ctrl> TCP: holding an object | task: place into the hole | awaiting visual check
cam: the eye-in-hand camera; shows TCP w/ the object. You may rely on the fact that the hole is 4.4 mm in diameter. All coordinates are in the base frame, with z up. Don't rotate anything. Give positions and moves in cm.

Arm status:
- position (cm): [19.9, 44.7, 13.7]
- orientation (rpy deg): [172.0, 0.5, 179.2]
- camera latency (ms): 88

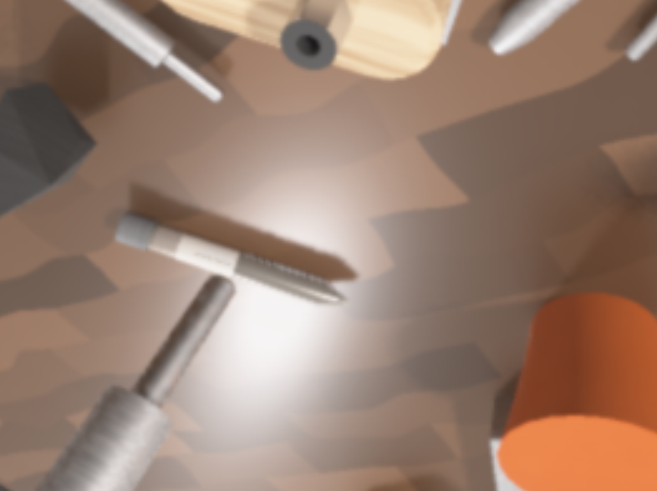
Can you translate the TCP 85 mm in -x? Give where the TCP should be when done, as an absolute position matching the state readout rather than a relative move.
[11.4, 44.7, 13.7]
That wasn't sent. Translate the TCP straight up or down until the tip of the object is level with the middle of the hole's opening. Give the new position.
[19.9, 44.7, 8.5]
